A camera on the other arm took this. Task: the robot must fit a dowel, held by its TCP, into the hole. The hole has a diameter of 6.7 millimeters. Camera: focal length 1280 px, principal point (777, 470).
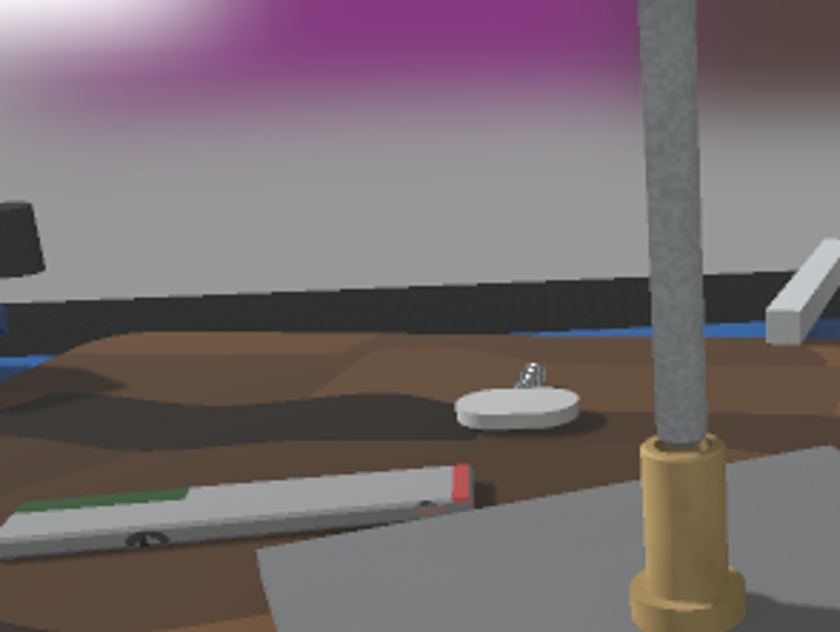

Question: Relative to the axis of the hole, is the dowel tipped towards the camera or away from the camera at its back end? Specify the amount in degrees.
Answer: 0°

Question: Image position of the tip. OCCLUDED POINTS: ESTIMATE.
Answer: (682, 442)

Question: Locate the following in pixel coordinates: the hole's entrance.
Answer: (682, 443)

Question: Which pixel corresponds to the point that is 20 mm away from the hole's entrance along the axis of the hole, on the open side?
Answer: (676, 268)

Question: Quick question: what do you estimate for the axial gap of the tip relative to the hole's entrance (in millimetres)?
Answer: 0 mm

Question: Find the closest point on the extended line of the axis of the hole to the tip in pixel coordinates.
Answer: (682, 442)

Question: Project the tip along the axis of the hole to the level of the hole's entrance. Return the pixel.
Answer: (682, 443)

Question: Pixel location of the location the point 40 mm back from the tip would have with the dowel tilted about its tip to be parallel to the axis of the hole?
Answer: (669, 72)

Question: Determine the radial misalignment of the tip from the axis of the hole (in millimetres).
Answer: 0 mm

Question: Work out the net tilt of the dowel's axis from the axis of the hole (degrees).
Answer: 0°
